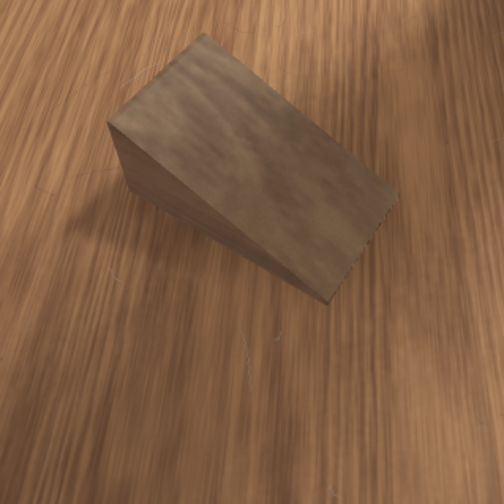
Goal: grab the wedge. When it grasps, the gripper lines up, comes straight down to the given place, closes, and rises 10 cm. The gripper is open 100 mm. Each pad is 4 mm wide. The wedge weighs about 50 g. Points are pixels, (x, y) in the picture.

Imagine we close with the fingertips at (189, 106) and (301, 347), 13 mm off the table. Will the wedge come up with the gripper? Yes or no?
No
